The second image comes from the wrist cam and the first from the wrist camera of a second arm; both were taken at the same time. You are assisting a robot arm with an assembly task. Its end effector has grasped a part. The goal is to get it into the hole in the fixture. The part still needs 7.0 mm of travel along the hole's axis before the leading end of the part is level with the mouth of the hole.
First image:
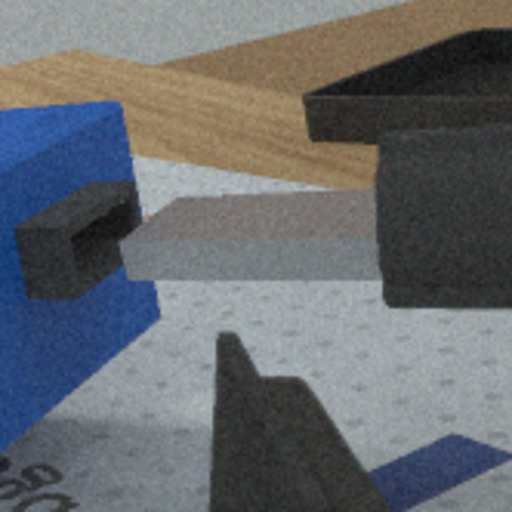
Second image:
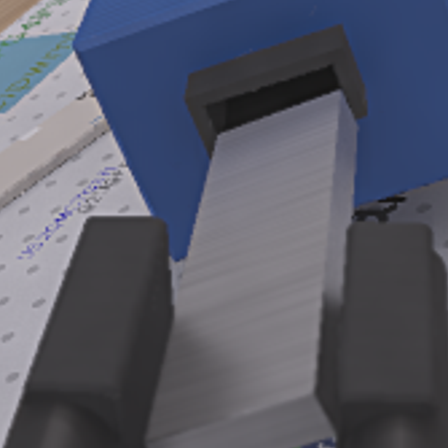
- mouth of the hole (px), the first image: (106, 237)
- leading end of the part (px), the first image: (152, 237)
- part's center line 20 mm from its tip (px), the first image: (272, 234)
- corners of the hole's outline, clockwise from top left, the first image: (71, 237), (130, 198), (138, 238), (80, 280)
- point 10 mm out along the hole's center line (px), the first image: (164, 236)
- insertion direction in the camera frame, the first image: [-0.80, 0.06, 0.59]
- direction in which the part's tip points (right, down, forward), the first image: [-0.77, 0.07, 0.64]
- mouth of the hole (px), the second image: (275, 107)
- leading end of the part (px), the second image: (287, 129)
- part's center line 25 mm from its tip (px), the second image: (272, 223)
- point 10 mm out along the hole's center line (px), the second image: (273, 140)
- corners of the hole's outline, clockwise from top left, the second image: (204, 107), (332, 66), (347, 107), (221, 147)
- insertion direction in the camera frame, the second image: [-0.07, -0.52, 0.85]
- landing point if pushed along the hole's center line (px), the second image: (288, 107)
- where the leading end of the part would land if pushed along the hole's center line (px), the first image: (112, 238)
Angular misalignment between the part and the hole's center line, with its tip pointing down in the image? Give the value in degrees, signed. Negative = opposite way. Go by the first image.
0
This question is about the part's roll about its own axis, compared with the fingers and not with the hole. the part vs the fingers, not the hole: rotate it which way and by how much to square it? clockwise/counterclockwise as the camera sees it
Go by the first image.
clockwise, 23°
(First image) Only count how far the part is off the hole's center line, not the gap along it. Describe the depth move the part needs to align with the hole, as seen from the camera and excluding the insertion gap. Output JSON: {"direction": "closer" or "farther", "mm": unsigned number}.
{"direction": "closer", "mm": 1.8}
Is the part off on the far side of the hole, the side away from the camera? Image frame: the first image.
Yes
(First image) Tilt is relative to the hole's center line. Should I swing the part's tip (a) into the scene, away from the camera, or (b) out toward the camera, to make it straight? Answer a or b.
b
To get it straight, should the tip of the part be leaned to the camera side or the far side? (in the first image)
Lean it 3° to the camera side.
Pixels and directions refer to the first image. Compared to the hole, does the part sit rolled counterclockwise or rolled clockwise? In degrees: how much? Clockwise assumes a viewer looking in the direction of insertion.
4° counterclockwise
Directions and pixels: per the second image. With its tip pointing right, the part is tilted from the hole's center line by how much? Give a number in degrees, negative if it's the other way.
3
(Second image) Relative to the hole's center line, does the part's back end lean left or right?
left
